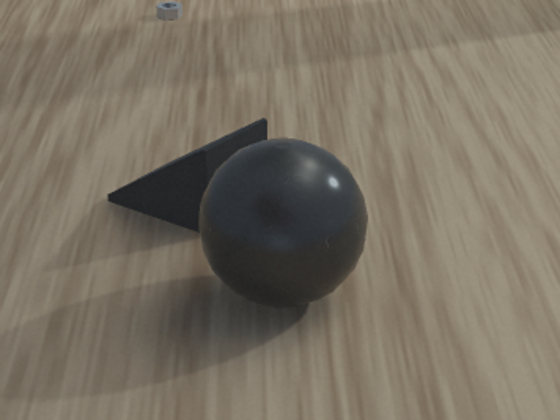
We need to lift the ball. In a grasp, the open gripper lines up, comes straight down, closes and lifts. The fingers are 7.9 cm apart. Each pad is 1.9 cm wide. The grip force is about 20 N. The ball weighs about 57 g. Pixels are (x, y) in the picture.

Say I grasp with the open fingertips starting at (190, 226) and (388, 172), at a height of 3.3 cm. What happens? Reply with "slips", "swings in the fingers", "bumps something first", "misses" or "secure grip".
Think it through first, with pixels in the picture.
Way in: clear.
The fingers overlap it by 2.4 cm from their tips.
Width at the pads: 5.5 cm
Once gripped, the pads press on it about 10° from head-on.
Weight: about 57 g
Center of mass: (283, 222), 0.6 cm horizontally from the middle of where it's gripped
The pads can hold that.
Answer: secure grip
